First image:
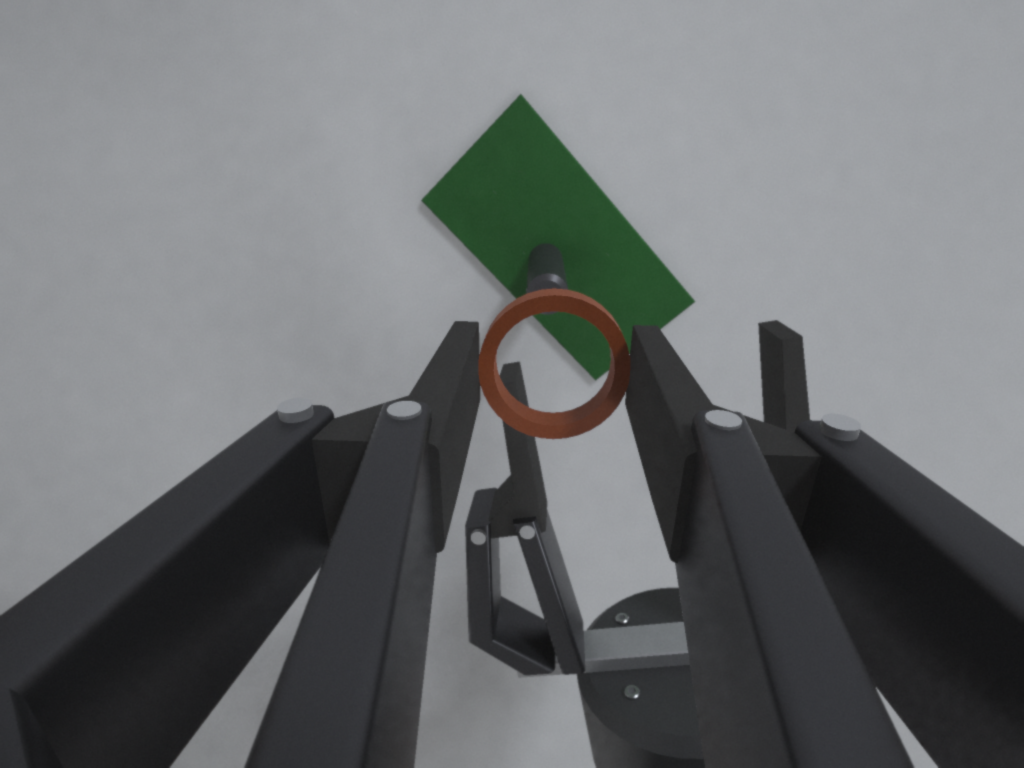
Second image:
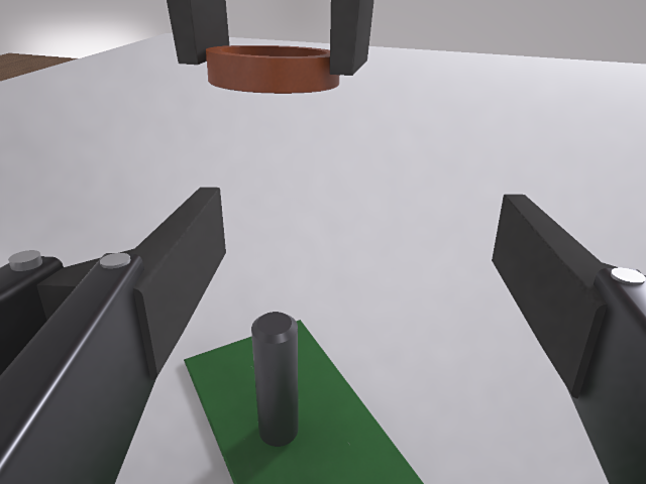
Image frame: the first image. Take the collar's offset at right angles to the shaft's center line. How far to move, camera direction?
7 mm away from the camera.
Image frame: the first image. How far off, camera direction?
7 mm too close to the camera.
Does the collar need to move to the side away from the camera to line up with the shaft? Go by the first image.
Yes
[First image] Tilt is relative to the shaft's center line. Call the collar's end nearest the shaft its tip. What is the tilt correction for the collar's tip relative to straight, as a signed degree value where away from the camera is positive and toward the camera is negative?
-5°
